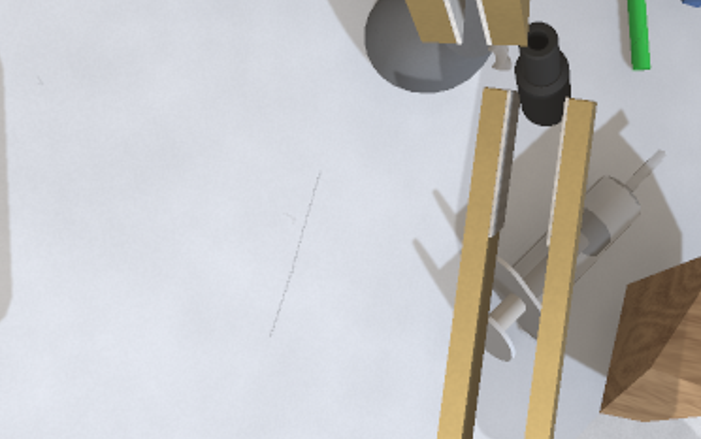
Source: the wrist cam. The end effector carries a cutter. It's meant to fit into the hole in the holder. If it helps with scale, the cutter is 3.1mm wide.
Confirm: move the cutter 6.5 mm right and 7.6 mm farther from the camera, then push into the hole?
Yes. It's already straight, so go ahead.
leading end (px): (502, 66)
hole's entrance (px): (538, 39)
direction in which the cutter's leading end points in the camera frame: [0.01, 0.34, 0.94]
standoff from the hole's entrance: 10.7 mm
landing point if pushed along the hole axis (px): (507, 88)
